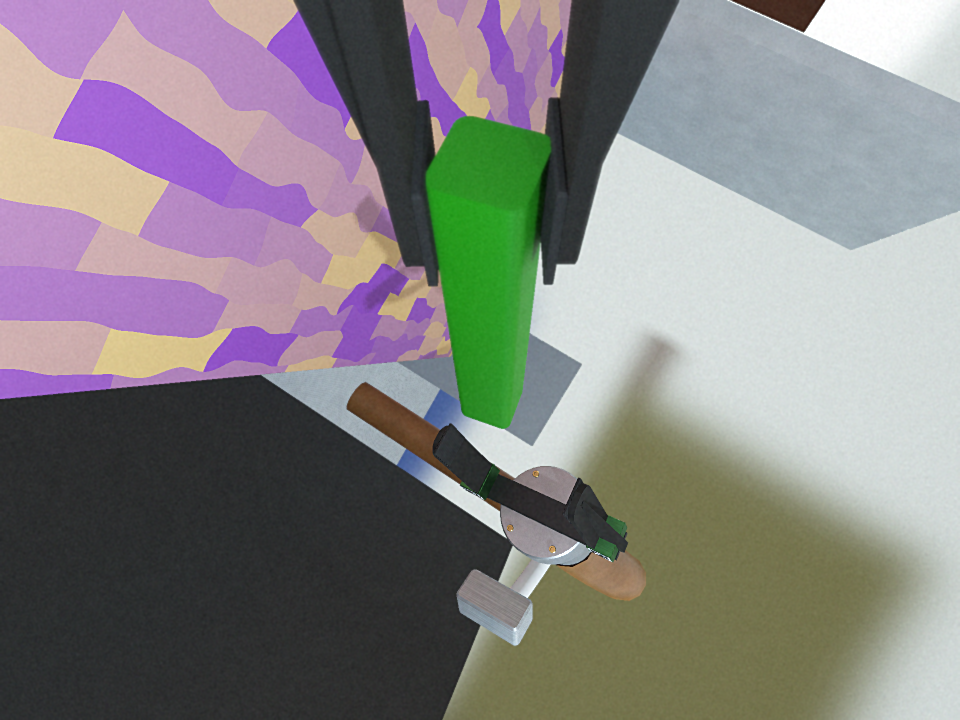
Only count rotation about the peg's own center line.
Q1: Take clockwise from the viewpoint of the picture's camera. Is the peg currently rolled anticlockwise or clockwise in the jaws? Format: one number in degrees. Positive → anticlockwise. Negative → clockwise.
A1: -21
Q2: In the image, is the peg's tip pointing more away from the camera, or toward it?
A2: Away
